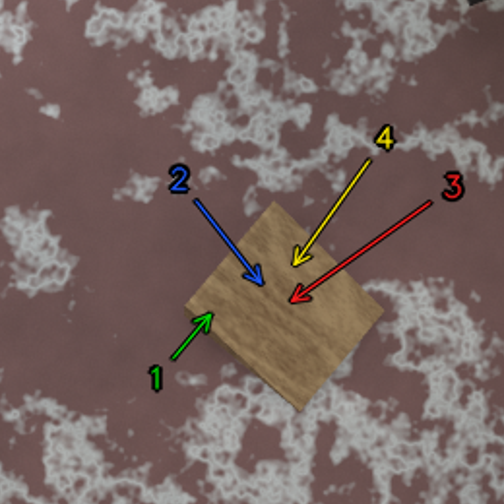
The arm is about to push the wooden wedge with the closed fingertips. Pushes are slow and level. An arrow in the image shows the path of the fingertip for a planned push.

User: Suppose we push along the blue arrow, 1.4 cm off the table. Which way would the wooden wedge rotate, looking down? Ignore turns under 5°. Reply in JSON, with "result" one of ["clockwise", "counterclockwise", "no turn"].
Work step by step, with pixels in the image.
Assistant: The push goes from (196, 201) to (260, 282).
In the image, it goes mostly down.
The center of mass is at (270, 297).
The push's line passes through the center of mass.
Pushing down, through the center of mass, slides it with almost no turn.
Answer: {"result": "no turn"}
